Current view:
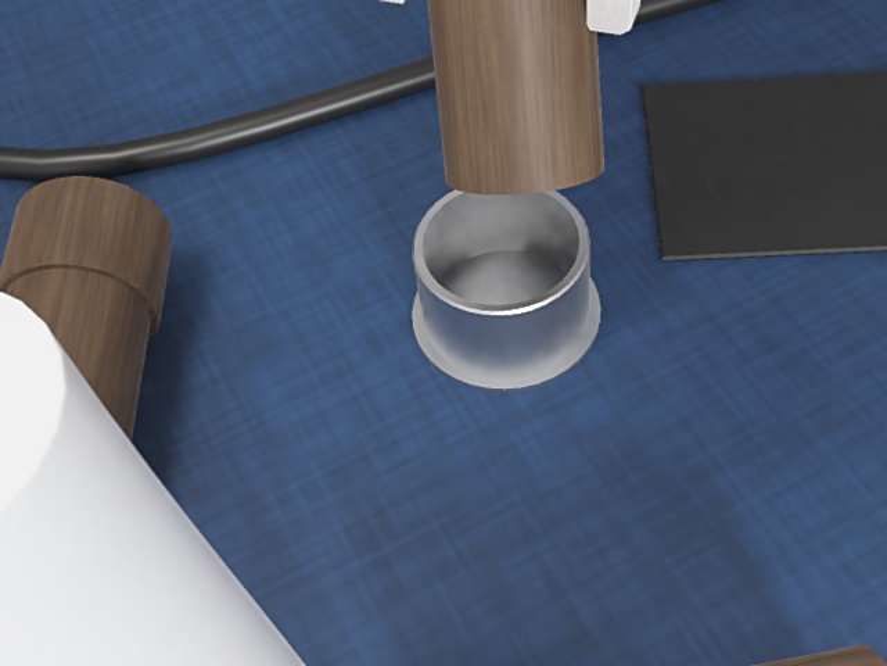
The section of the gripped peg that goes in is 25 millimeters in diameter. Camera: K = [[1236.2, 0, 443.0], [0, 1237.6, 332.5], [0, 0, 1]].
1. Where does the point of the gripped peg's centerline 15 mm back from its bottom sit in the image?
[517, 78]
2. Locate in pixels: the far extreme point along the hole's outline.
[497, 184]
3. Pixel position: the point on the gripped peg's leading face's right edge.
[603, 166]
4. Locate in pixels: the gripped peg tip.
[524, 173]
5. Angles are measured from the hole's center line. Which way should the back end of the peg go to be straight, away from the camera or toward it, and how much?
Toward the camera, 33 degrees.
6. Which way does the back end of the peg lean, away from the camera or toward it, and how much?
Away from the camera, 33 degrees.
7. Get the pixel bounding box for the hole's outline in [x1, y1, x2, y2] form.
[422, 184, 579, 304]
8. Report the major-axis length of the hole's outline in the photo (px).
157
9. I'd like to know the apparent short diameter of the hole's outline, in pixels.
120
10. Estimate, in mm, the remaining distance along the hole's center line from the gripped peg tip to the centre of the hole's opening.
17.2 mm
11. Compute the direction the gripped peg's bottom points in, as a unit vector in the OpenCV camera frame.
[0.10, 0.93, 0.36]
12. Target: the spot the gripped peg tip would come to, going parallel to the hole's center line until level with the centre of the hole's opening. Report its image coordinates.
[528, 243]
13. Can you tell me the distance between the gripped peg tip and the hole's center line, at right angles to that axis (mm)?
4.7
